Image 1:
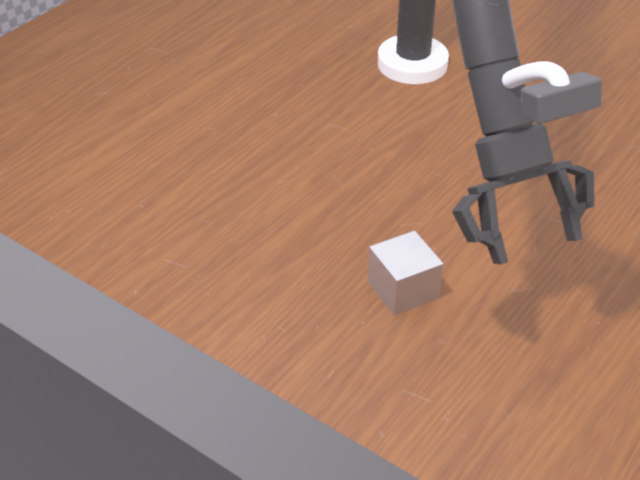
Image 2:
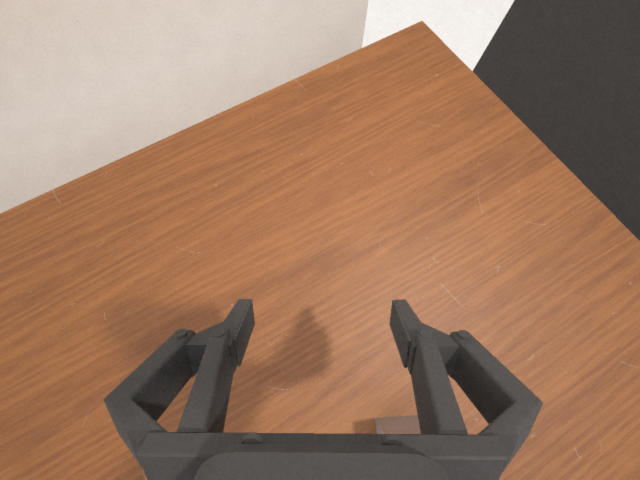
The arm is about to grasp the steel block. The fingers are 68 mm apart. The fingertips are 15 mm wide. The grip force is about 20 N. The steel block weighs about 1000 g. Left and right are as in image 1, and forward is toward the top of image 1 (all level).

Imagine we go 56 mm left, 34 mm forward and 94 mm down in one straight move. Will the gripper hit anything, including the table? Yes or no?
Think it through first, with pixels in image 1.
Path of the gripper's tip: [538, 251] to [458, 299]
Height above the table: 116 mm to 21 mm
After 103 mm, a finger hits the steel block at [399, 279].
Answer: Yes
